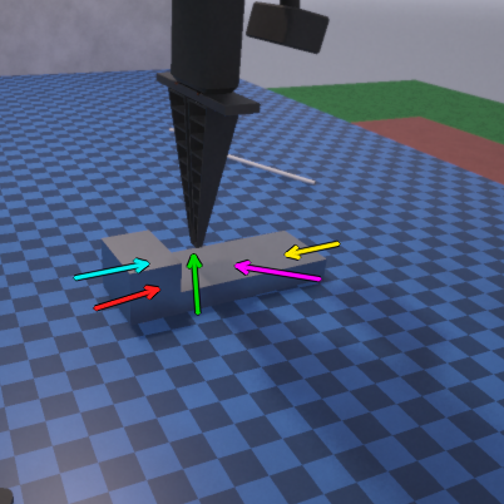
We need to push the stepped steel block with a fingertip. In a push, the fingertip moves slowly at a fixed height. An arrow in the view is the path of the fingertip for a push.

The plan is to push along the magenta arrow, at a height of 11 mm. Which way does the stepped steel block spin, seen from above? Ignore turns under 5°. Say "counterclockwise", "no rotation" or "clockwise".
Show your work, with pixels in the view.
The push goes from (319, 279) to (237, 265).
In the view, it goes mostly left.
The center of mass is at (200, 270).
The push's line passes above the center of mass.
Pushing left, above the center of mass, turns it counterclockwise.
Answer: counterclockwise
